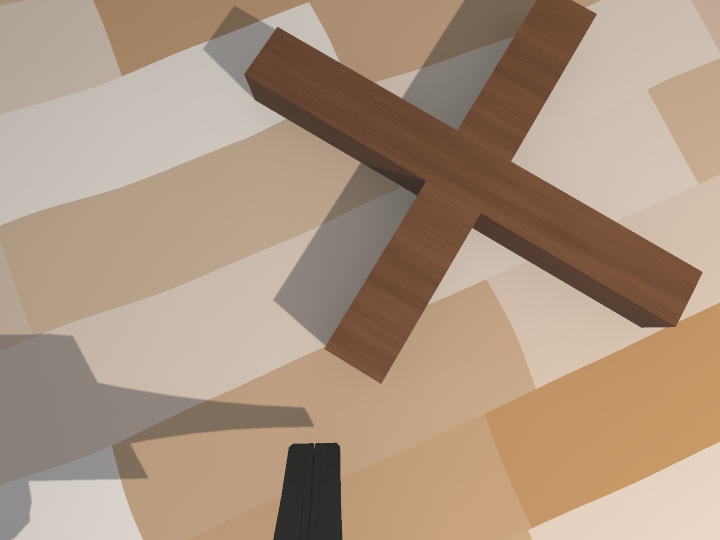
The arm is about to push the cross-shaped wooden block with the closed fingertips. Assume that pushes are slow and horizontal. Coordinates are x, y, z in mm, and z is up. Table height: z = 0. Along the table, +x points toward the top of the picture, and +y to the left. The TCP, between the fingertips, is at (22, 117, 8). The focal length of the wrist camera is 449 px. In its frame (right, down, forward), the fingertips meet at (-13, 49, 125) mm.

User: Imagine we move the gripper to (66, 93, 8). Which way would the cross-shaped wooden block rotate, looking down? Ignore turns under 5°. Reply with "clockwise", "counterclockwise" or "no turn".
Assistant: no turn

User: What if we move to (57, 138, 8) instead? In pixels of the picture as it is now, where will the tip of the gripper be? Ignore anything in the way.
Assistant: (243, 320)
